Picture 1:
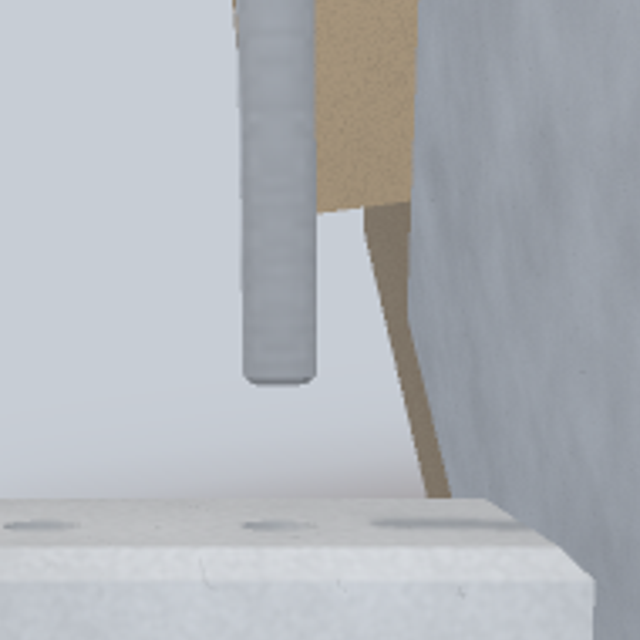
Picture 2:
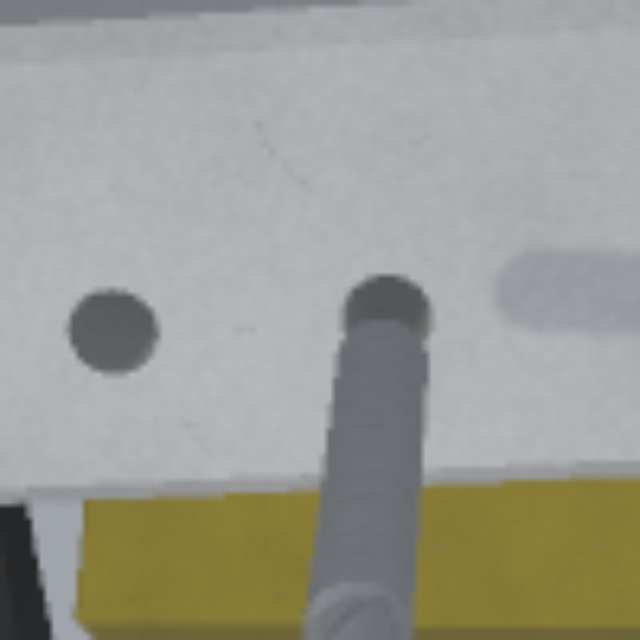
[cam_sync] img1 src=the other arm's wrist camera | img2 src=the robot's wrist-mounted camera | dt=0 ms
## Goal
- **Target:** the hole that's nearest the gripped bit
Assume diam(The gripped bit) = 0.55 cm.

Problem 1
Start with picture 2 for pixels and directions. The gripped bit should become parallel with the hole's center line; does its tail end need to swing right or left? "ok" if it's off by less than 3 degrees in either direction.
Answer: ok
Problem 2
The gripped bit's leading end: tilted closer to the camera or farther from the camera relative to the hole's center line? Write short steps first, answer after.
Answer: Leading end at (383, 356)
30 mm back along its center line: (358, 621)
If it were straight, that would be at (368, 573)
The difference has a component of 49.4 px farther from the camera
At about 17.97 px/mm, that's 49.4 / 17.97 = 2.7 mm
Its tail end leans asin(2.7 / 30) = 5° that way, so its leading end points closer to the camera
Answer: closer
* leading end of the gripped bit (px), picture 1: (280, 382)
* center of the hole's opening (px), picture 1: (279, 525)
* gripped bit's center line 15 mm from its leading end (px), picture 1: (277, 172)
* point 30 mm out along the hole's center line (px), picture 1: (281, 106)
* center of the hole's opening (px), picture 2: (387, 318)
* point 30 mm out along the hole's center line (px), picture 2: (373, 513)
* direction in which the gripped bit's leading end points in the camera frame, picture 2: [0.07, -0.47, 0.88]
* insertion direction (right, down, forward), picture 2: [0.06, -0.39, 0.92]
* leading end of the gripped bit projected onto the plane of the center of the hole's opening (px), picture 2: (387, 296)
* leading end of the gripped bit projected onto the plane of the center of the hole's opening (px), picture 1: (279, 523)
